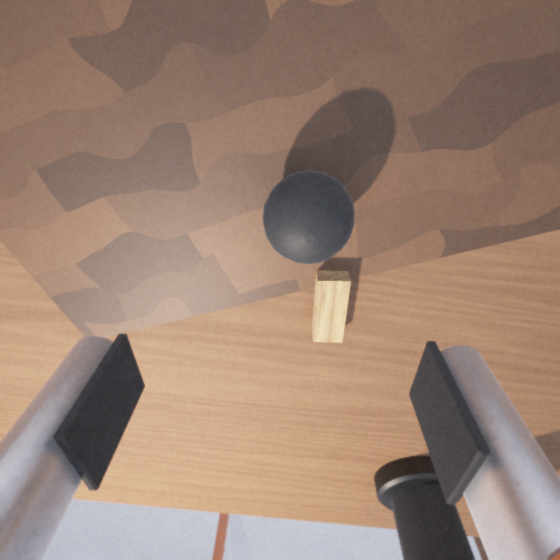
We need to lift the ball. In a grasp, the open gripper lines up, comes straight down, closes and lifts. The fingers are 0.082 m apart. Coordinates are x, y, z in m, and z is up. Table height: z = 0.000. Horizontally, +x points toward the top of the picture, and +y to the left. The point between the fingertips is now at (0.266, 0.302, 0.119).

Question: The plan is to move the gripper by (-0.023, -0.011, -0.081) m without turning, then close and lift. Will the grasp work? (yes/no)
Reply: no

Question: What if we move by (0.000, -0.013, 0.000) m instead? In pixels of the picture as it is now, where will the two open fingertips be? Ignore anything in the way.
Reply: (180, 361) and (462, 369)
